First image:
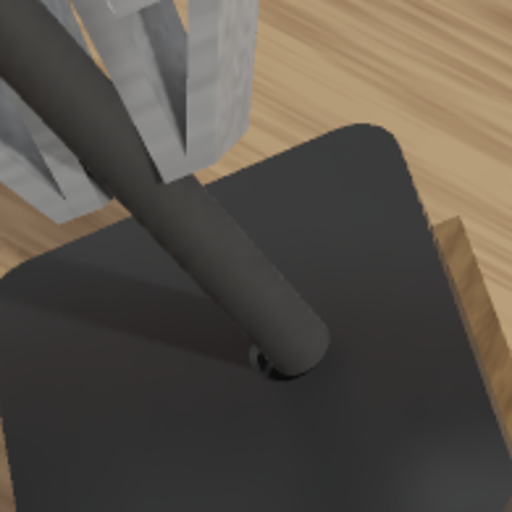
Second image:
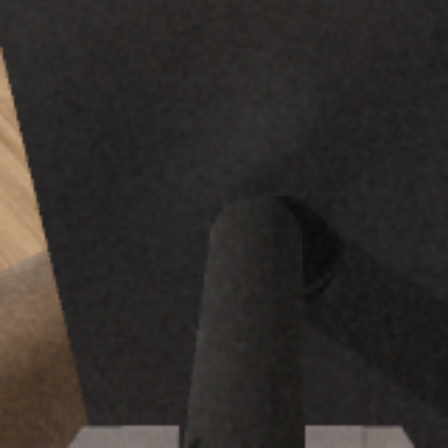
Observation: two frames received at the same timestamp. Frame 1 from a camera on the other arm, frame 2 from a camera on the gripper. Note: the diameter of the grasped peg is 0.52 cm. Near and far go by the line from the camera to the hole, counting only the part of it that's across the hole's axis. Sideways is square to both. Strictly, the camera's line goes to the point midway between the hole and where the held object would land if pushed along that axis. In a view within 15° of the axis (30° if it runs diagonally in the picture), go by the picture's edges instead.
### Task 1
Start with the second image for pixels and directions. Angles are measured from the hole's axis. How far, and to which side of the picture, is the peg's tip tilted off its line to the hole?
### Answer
10° to the left
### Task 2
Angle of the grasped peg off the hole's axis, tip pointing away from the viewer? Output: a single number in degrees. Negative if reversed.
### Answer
5
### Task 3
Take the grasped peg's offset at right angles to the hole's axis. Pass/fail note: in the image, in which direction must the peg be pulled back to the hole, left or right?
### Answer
Right
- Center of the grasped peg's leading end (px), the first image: [304, 351]
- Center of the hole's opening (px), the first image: [288, 348]
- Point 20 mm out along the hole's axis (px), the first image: [197, 183]
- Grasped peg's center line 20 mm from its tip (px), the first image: [167, 199]
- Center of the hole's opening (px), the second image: [286, 256]
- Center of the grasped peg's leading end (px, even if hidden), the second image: [256, 239]
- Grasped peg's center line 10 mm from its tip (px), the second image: [251, 327]
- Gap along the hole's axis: 0.05 cm
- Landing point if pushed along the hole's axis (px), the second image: [258, 235]
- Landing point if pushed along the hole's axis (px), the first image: [306, 355]
